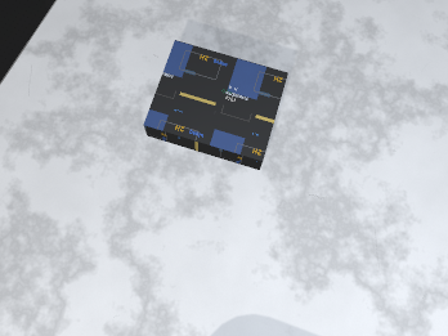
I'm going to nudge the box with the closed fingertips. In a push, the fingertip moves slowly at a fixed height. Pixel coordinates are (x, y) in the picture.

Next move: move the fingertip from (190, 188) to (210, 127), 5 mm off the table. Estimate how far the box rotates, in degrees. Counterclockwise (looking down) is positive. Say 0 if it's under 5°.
0

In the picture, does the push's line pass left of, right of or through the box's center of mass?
Through it

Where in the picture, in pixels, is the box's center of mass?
(216, 104)

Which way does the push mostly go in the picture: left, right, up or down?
up
